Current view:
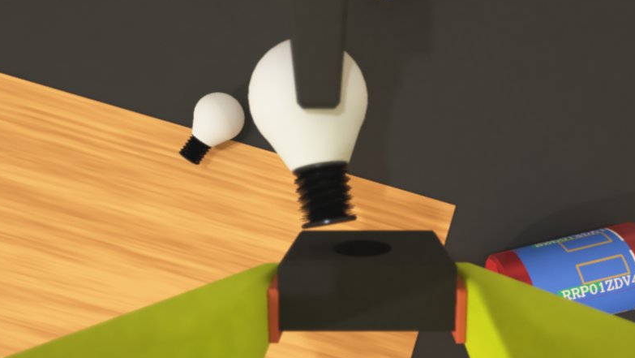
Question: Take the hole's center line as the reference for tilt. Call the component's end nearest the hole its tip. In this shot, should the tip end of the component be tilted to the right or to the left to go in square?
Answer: It should be tilted to the left.

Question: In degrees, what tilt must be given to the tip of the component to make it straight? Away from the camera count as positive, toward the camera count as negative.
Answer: +14°

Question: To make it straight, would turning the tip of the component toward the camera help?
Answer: No

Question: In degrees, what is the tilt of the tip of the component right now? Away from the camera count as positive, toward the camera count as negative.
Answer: -14°

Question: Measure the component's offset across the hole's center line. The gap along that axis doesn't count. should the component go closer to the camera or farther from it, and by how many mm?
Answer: farther from the camera, 1.4 mm

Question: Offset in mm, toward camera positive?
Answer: 1.4 mm

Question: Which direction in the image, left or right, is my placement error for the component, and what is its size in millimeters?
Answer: Left, 7.8 mm
